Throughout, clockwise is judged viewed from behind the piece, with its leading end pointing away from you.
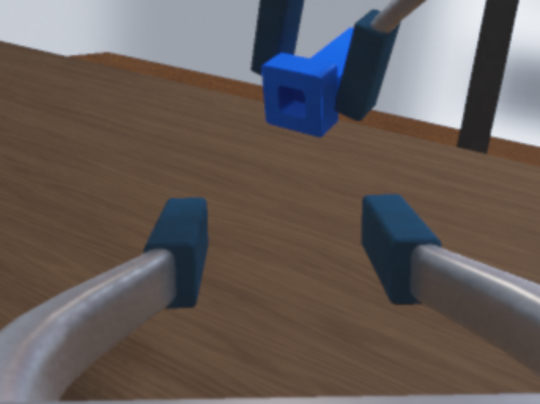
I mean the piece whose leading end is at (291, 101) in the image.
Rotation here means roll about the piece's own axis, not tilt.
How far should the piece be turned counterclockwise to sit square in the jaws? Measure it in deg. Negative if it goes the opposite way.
+14
